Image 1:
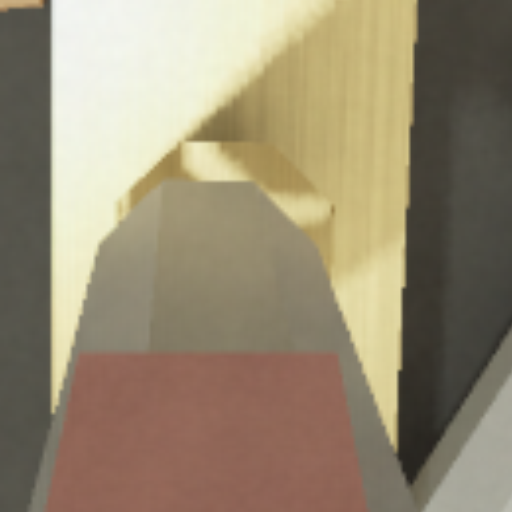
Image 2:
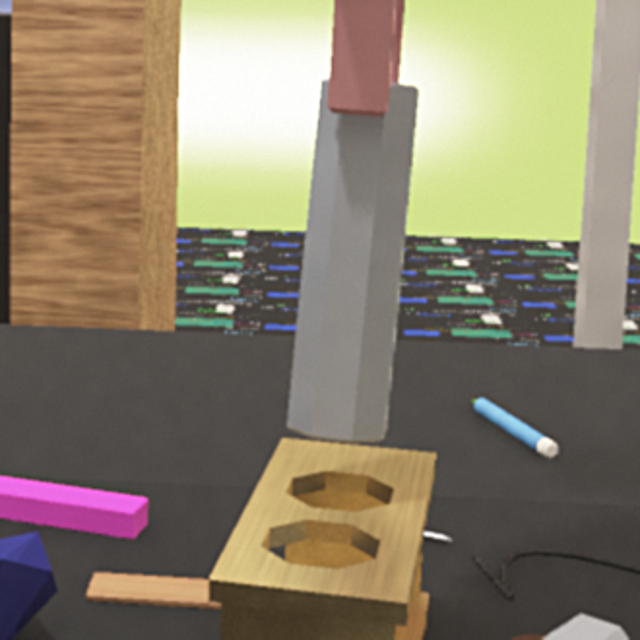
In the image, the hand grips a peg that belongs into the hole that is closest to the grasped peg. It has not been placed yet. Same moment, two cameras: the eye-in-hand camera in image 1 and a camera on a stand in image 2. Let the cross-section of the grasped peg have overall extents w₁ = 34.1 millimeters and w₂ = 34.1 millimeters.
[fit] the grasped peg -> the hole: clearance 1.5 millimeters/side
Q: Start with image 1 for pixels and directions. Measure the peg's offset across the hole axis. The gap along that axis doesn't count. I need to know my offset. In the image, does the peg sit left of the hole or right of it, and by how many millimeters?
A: Left of it, 2 mm
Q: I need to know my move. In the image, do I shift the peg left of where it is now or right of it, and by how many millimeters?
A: Right of it, 2 mm
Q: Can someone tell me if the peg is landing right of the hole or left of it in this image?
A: It's landing left of it.
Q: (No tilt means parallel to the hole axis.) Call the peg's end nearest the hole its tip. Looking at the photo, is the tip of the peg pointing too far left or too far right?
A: It's pointing too far left.
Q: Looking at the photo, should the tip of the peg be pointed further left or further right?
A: It should be pointed further right.
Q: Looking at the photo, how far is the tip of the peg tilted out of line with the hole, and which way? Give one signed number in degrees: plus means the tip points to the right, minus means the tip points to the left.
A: -2.1°
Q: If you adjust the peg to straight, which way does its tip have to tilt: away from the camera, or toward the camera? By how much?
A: Toward the camera, 7.2 degrees
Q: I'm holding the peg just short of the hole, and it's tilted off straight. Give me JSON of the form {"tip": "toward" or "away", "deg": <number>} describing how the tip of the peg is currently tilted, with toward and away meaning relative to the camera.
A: {"tip": "away", "deg": 7.2}
